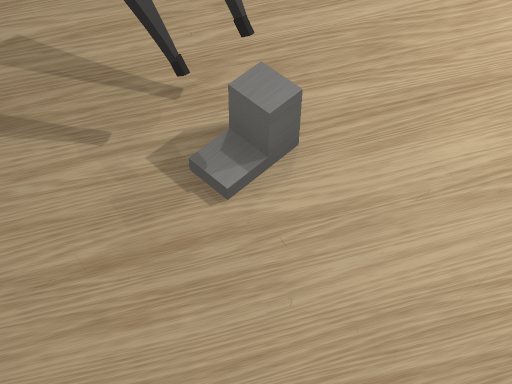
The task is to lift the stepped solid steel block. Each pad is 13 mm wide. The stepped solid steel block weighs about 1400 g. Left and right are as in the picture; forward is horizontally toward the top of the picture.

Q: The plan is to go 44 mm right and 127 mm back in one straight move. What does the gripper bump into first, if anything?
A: The stepped solid steel block
